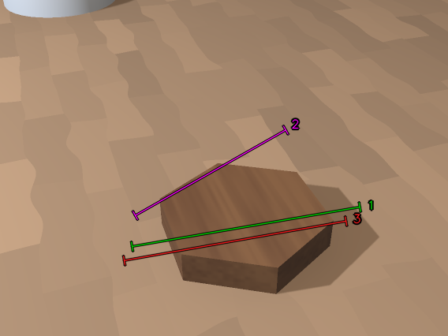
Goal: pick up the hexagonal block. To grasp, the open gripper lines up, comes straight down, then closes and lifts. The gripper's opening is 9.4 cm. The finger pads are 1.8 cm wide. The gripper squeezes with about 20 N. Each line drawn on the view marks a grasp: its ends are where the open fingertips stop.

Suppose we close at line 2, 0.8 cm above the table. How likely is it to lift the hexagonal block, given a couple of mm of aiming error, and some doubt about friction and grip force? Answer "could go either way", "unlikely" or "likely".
unlikely
